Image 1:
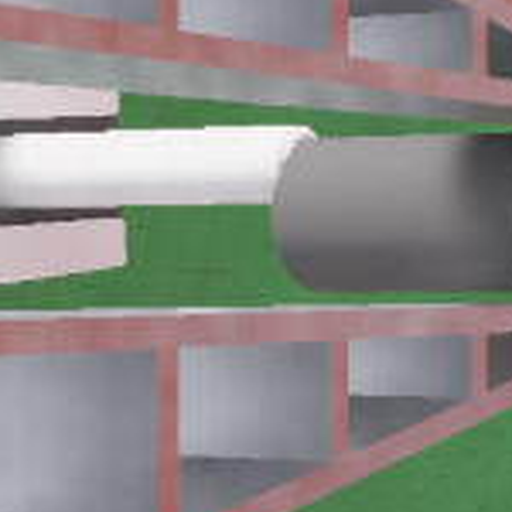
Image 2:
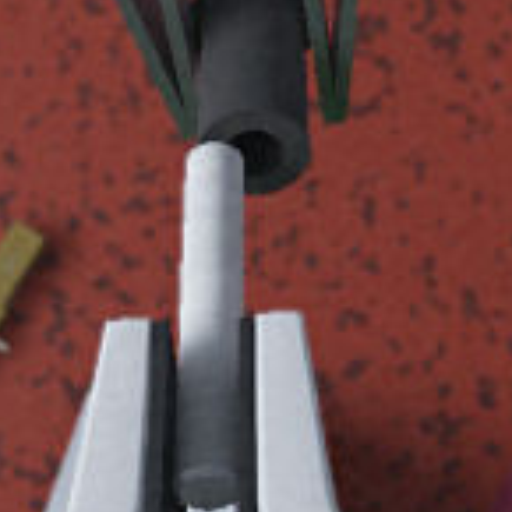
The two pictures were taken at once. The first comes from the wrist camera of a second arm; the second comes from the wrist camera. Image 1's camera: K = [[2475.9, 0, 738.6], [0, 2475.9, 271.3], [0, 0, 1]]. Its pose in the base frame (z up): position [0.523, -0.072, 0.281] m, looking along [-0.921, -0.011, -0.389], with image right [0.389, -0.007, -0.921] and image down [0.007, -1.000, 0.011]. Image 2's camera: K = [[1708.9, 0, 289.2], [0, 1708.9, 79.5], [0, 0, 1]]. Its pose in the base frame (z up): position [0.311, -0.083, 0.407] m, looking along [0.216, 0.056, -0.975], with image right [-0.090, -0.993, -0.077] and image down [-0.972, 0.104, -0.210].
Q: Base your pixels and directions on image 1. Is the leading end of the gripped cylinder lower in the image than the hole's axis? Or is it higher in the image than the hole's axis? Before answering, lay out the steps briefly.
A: Tip at (307, 163), hole at (319, 215)
Gap along the axis ≈ 0.8 mm
Pushed straight in, it lands at (316, 163)
Its miss has a component of 51.5 px up in the image
Scale that way ≈ 13.48 px/mm
Offset = 51.5 / 13.48 = 3.8 mm
=> higher
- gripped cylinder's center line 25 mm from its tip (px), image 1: (51, 170)
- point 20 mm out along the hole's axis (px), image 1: (111, 218)
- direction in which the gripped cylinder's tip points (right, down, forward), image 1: [0.89, 0.00, -0.46]
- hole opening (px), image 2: (253, 153)
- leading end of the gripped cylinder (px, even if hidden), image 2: (215, 160)
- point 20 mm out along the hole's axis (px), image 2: (254, 295)
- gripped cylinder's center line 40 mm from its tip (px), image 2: (208, 479)
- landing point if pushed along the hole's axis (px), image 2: (215, 155)
